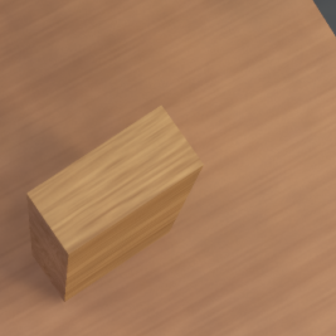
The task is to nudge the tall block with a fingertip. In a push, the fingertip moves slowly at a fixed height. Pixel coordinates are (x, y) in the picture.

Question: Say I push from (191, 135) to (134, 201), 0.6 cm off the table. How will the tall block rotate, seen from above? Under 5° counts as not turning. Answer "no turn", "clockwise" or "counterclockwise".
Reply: no turn
